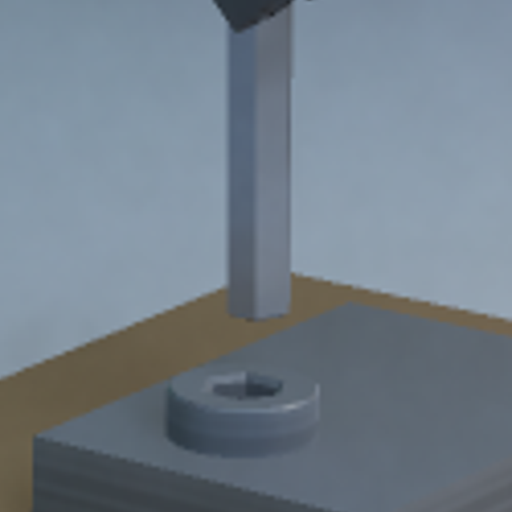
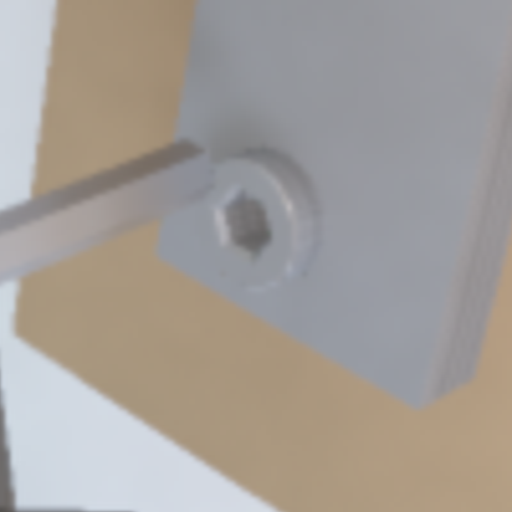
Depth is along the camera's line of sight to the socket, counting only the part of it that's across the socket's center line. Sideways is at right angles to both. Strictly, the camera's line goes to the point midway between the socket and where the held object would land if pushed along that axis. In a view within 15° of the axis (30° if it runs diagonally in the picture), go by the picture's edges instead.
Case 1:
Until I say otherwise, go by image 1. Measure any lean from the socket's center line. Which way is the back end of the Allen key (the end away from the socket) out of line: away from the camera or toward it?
Toward it
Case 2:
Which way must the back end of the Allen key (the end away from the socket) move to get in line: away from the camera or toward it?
Away from the camera
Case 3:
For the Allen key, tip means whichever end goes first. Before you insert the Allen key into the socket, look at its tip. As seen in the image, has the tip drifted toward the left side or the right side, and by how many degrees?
The right side, 2 degrees
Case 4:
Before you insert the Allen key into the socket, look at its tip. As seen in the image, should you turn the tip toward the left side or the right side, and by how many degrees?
The left side, 2 degrees
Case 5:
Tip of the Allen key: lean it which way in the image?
Left
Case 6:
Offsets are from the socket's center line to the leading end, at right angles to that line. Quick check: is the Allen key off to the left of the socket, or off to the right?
It's off to the right.
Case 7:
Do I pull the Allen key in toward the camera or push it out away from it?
Pull it in toward the camera, 8.6 mm.
